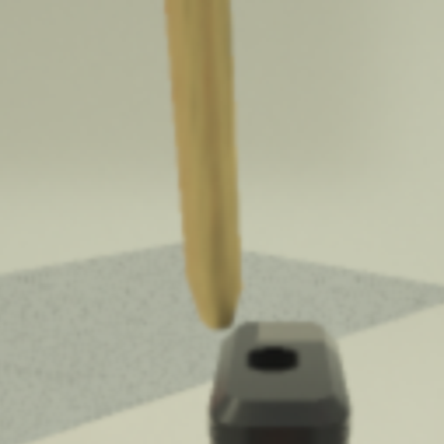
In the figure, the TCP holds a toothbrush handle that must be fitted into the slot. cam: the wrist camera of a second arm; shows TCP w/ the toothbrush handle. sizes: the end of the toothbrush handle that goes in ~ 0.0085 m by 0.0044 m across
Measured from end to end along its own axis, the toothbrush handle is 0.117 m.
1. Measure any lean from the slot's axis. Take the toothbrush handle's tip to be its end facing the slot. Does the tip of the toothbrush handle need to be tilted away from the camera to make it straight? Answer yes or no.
no
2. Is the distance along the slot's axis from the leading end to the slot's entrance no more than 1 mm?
No
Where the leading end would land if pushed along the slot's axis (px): (217, 370)
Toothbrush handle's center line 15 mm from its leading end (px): (206, 165)
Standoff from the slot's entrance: 5.2 mm
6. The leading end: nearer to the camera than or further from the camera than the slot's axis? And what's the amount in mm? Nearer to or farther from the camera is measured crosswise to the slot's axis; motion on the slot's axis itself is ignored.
4.1 mm nearer
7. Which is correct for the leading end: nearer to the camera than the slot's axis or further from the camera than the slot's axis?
Nearer
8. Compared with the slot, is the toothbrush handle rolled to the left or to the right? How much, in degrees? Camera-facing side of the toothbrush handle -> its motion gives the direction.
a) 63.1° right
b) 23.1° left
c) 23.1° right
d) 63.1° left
c
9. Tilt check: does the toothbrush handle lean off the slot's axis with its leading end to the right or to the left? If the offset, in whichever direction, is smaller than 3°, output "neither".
neither
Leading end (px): (216, 321)
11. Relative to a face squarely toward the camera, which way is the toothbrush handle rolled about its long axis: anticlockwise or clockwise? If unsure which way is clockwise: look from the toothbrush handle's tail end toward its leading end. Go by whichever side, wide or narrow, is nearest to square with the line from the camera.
Anticlockwise
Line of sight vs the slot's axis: 73.8°
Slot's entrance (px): (272, 358)
